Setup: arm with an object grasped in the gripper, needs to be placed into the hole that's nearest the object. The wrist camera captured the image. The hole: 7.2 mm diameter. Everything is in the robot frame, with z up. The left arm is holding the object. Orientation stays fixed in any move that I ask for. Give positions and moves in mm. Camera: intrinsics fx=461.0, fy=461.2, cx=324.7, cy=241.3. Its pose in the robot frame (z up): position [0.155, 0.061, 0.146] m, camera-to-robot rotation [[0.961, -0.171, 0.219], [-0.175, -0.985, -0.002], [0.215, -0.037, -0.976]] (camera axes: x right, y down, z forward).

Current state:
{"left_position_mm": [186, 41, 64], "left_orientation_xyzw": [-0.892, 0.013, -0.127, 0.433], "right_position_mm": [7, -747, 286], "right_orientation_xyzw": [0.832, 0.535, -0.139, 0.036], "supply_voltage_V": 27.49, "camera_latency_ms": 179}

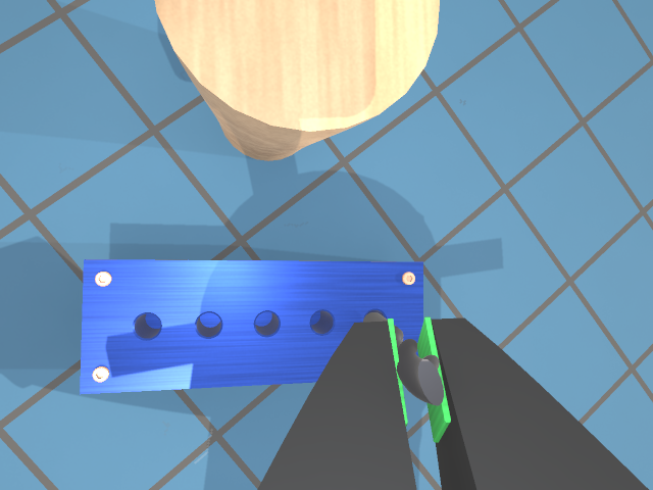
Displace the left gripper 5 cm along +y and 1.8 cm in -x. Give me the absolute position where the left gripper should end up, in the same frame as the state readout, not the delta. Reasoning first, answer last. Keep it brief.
Now at [186, 41, 64]
Move by [-18, 50, 0]
x: 186 - 18 = 168
y: 41 + 50 = 91
z: 64 + 0 = 64
Answer: [168, 91, 64]
